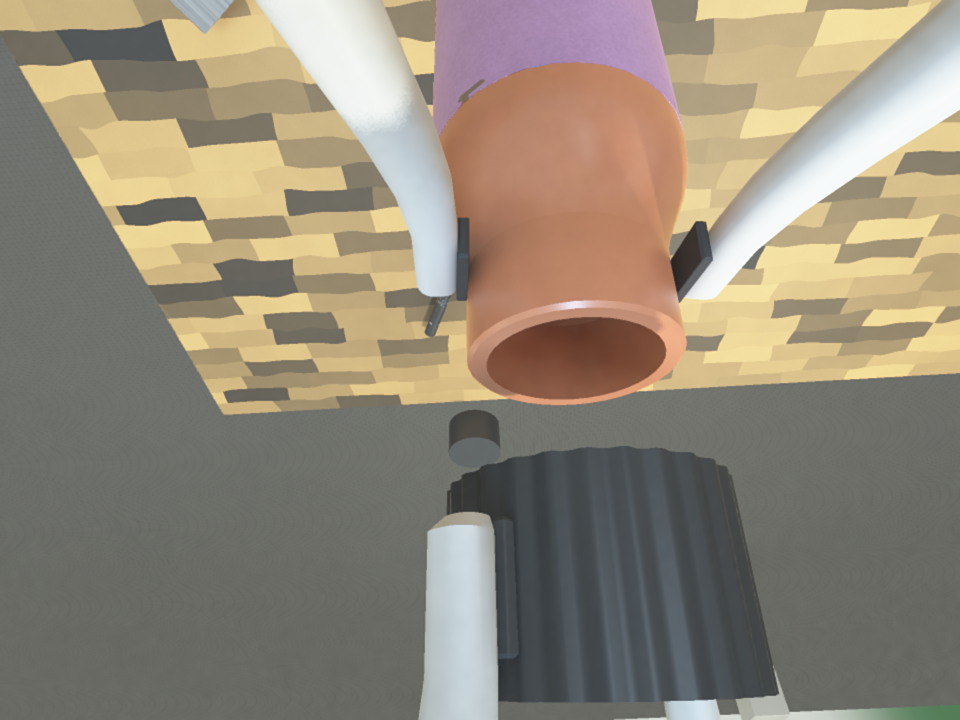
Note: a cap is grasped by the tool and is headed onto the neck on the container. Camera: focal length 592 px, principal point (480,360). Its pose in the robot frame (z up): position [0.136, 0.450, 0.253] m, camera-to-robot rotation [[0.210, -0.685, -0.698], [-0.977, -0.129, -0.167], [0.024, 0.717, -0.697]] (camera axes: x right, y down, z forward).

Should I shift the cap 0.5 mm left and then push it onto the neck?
Not yet. That move goes the wrong way. Move the cap 0.5 mm right. Then guide it straight on.
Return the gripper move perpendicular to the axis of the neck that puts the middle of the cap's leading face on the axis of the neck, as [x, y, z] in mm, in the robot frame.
[0.5, -0.4, 0.1]
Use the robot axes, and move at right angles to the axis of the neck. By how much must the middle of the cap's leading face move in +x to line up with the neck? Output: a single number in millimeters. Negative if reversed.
0.5
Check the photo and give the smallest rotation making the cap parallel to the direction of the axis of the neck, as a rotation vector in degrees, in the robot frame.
[0, 0, 0]
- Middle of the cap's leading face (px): (584,492)
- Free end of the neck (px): (574,363)
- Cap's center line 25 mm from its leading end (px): (601,664)
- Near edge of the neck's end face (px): (569,308)
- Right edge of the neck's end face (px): (681,353)
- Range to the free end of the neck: 10.9 cm
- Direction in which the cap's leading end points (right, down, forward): [-0.02, -0.89, 0.46]
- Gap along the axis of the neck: 23.5 mm
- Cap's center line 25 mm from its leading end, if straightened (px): (602,664)
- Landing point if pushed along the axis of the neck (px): (572,364)
